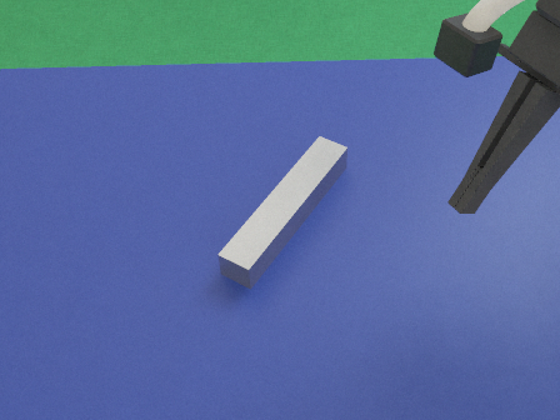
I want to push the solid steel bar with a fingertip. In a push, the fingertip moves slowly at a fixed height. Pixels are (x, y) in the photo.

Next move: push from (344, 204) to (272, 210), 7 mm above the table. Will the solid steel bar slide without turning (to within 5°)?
No.
